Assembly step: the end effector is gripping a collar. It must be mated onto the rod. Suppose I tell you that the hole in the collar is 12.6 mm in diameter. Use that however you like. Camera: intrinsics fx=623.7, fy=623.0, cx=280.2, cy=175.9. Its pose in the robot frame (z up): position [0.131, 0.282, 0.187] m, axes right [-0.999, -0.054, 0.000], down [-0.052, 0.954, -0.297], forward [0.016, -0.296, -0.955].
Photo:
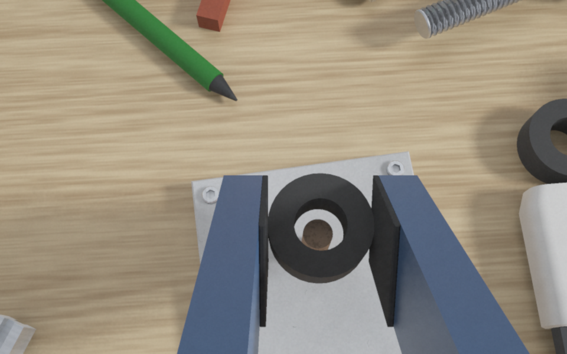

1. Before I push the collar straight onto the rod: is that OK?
Yes. It's lined up and straight, so slide it straight on.
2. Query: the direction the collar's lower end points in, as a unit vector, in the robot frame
[0.00, 0.00, -1.00]
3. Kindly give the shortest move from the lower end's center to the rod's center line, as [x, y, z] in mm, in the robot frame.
[0.0, -0.3, 0.0]
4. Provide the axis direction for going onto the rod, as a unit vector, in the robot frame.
[0.00, 0.00, -1.00]
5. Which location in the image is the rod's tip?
(317, 233)
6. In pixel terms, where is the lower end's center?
(318, 233)
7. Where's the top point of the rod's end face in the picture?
(317, 219)
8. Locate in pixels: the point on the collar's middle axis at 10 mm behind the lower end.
(320, 224)
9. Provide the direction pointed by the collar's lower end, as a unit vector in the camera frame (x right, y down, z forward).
[0.00, 0.30, 0.96]
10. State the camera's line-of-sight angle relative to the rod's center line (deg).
12.5
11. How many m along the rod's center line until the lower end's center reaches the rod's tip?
Hard to tell from nearly end-on: probably 0.0000 to 0.0140 m. A look from the side would help.
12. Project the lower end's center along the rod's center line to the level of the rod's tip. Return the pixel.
(317, 234)
